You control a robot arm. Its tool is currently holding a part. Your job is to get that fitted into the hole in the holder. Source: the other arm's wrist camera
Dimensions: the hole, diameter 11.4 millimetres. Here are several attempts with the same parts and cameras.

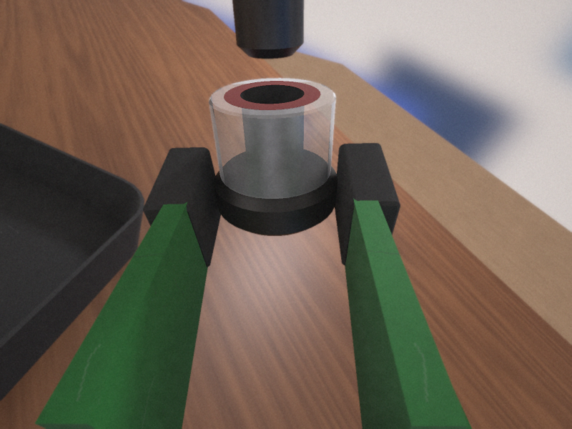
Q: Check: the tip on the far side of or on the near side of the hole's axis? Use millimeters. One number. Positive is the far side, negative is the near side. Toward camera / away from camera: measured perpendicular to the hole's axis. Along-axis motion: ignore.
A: 0.0
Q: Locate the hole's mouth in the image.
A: (272, 93)
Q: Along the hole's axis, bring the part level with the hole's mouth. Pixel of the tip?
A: (272, 93)
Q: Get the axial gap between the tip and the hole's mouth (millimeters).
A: 6.5

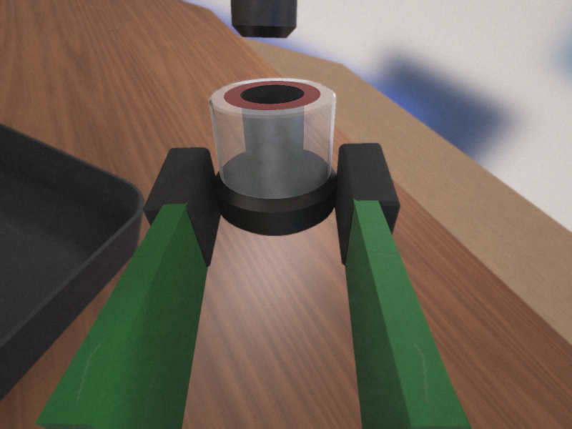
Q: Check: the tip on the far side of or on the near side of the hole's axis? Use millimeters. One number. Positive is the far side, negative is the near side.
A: 3.8
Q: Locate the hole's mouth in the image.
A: (272, 93)
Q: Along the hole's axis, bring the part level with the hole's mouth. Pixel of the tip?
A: (266, 88)
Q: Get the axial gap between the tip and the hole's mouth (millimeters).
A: 8.5

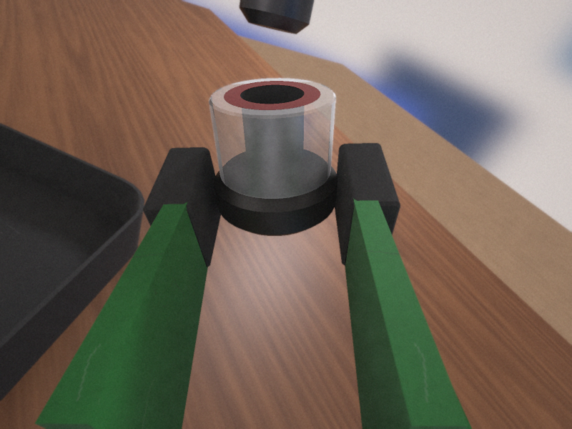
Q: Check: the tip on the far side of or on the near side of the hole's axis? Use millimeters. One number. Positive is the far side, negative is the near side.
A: -1.4
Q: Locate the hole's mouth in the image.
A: (272, 93)
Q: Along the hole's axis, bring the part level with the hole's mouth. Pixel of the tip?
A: (275, 96)
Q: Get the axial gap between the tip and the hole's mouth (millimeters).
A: 10.4

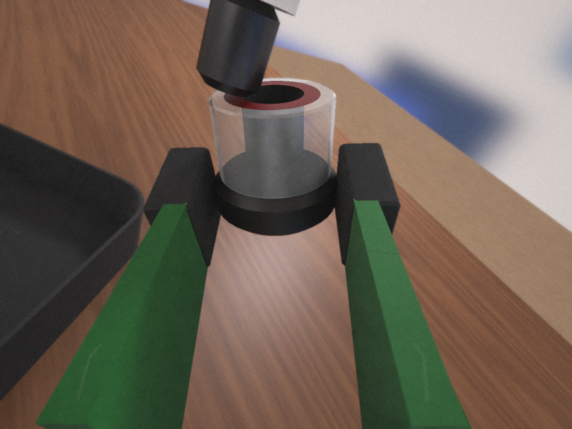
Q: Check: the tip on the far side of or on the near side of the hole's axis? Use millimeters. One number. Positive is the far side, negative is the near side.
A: -0.8
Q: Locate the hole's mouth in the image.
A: (272, 93)
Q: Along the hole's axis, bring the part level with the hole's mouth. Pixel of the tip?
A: (227, 97)
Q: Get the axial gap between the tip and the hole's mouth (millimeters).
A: 1.6

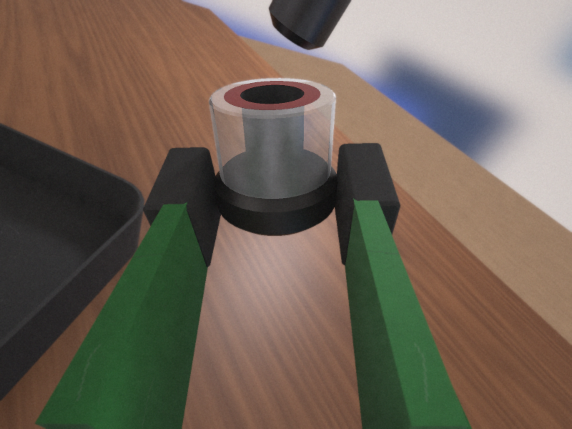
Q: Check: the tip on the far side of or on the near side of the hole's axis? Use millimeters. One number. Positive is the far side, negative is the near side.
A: 4.0
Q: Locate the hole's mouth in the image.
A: (272, 93)
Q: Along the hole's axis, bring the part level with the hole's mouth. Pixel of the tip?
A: (292, 87)
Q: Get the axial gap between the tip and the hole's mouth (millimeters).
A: 8.5

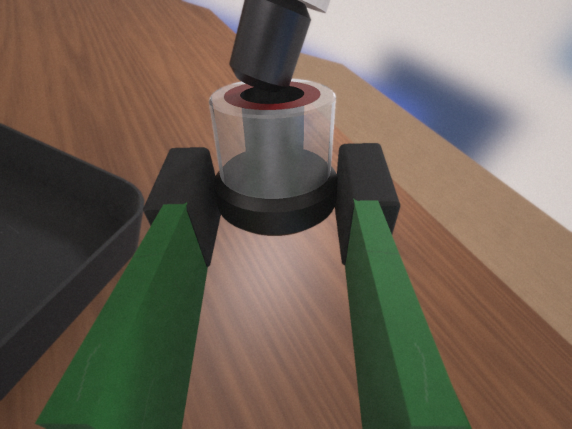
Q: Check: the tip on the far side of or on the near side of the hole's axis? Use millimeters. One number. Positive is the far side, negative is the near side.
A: 1.0
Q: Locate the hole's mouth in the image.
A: (272, 93)
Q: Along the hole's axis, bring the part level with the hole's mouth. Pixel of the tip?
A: (257, 92)
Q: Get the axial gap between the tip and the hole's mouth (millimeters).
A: 1.5

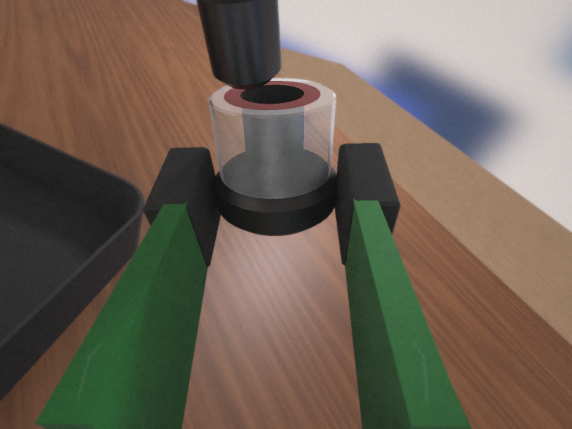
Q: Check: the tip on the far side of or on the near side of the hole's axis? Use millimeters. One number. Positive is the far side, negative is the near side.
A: -3.6
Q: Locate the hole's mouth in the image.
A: (272, 93)
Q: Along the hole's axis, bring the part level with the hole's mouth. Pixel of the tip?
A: (250, 101)
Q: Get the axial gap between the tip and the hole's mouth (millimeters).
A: 3.9

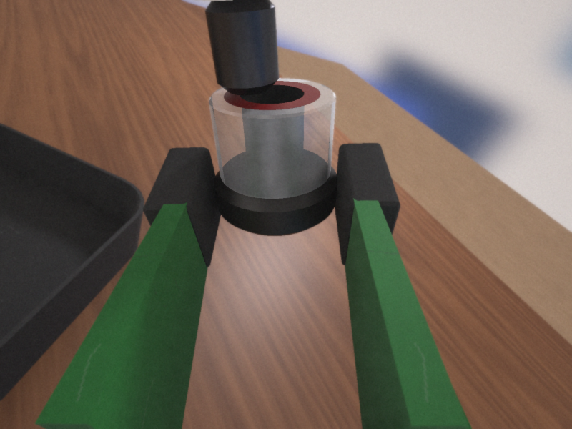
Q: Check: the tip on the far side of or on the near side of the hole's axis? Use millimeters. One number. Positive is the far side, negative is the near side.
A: 1.3
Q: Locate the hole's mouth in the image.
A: (272, 93)
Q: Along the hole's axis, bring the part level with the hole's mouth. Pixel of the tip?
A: (249, 92)
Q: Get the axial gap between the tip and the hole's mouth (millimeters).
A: 0.8
